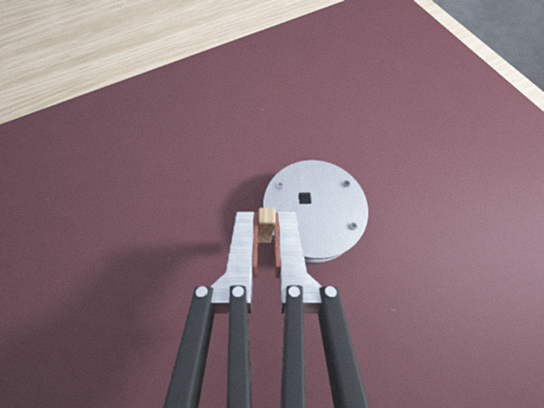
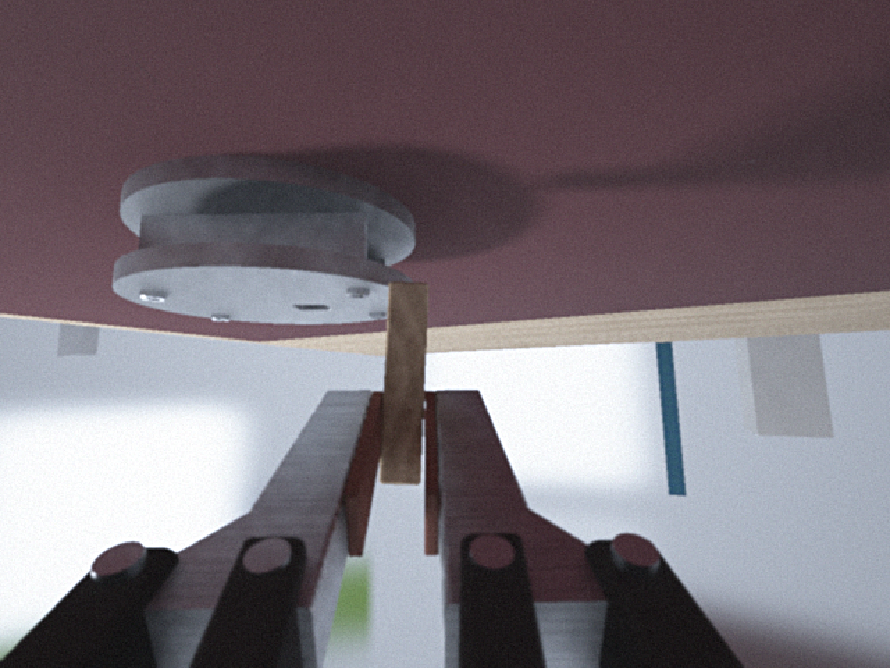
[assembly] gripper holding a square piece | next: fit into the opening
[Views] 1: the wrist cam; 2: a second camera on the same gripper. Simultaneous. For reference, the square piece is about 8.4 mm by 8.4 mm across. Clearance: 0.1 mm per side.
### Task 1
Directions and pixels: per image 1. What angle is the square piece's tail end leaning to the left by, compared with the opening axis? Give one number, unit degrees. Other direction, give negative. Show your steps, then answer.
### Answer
Tip at (264, 236)
30 mm back along its center line: (266, 221)
If it were straight, that would be at (263, 223)
The difference has a component of 2.2 px to the right
At about 1.81 px/mm, that's 2.2 / 1.81 = 1.2 mm
Its tail end leans asin(1.2 / 30) = 2° that way, so its tip points to the left
Answer: -2
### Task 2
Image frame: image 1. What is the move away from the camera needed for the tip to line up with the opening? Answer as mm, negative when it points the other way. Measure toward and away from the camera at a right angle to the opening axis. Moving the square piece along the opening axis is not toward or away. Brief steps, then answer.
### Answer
Image 1: tip at (264, 236), opening at (304, 198)
Image 2: tip at (409, 285), opening at (312, 307)
Let g be the gap along the axis, d the offset away from image 1's camera, and s the offset to the right in image 1
s ≈ -21.8 mm
In image 1 it looks -32.5 mm out along the axis: 0.4 g + 0.9 d + 0.13 s = -32.5
In image 2 it looks -5.7 mm out along the axis: 0.98 g + 0.18 d + 0.01 s = -5.7
Solving: g = 0.5 mm, d = -33.2 mm
Answer: 33.2
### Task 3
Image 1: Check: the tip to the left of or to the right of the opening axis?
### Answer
Left
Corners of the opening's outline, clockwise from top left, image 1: (298, 192), (310, 192), (311, 203), (299, 204)
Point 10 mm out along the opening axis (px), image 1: (306, 192)
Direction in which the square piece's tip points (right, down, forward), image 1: [-0.04, 0.41, 0.91]
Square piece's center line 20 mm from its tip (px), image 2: (405, 378)
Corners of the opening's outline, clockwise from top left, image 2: (291, 305), (323, 304), (331, 310), (301, 310)
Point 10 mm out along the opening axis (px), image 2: (311, 343)
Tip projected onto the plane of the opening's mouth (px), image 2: (409, 283)
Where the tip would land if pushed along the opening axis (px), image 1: (264, 236)
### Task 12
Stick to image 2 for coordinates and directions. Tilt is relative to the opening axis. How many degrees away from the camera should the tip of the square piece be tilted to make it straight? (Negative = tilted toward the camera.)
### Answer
2°
